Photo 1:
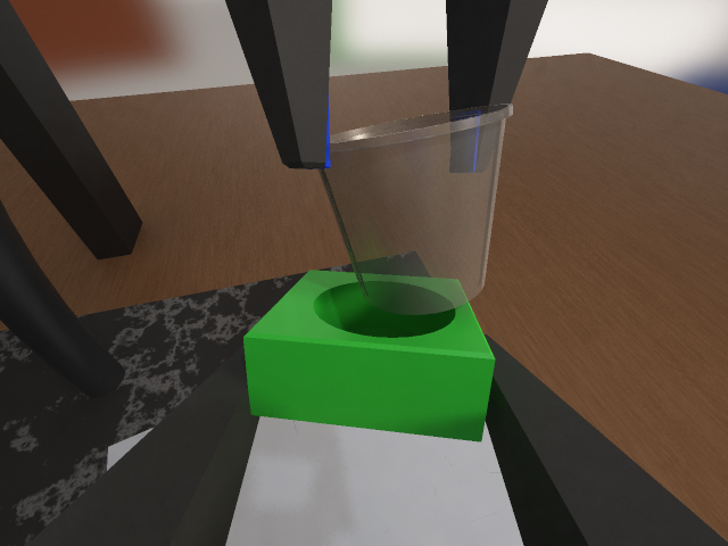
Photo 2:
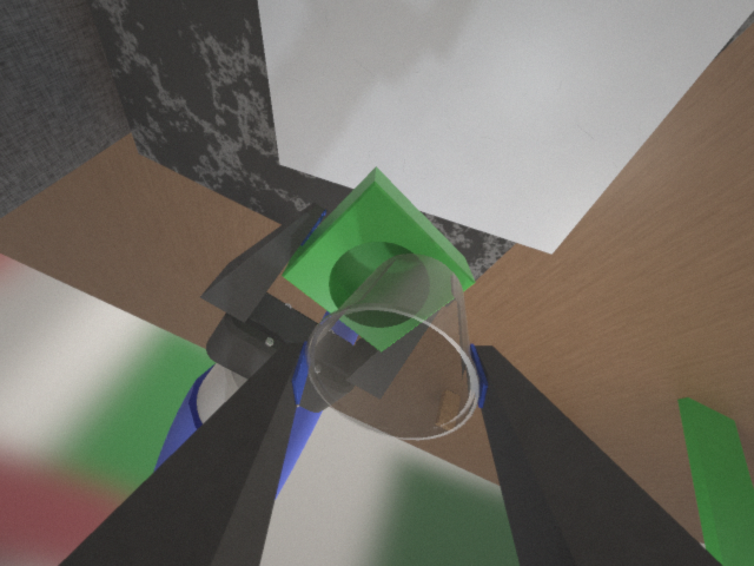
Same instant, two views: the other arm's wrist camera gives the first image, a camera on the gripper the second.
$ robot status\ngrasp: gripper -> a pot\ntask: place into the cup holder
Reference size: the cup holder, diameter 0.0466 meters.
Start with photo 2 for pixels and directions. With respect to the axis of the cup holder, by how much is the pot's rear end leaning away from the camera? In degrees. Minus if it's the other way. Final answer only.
-1.2
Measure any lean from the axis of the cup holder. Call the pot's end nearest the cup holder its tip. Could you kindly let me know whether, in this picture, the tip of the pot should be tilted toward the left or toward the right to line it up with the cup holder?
The tip should be tilted toward the left.
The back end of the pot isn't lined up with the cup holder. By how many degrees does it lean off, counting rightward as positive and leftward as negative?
-14.6°
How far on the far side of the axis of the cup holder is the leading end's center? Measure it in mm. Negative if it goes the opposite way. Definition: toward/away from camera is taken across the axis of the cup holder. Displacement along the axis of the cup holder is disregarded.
2.3
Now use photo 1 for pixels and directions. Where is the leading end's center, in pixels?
(420, 280)
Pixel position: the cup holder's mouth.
(383, 303)
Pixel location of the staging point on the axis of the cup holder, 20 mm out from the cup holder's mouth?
(386, 244)
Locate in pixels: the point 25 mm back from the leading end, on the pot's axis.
(413, 212)
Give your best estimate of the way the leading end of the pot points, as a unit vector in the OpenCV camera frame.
[0.18, 0.88, 0.44]
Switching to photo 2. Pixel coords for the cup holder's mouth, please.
(379, 287)
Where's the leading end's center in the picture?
(415, 296)
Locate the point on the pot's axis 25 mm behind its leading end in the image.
(403, 331)
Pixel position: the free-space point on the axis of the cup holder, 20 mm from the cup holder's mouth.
(378, 313)
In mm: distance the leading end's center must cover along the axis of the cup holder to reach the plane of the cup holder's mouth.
5.5 mm
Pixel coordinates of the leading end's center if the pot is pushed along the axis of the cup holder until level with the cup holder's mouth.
(414, 290)
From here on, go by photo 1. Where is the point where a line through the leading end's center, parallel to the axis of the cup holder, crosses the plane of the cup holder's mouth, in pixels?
(419, 294)
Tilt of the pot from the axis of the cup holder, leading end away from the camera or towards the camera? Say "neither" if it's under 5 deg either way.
away
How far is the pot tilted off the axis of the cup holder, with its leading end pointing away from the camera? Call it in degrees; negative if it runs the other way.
10.5
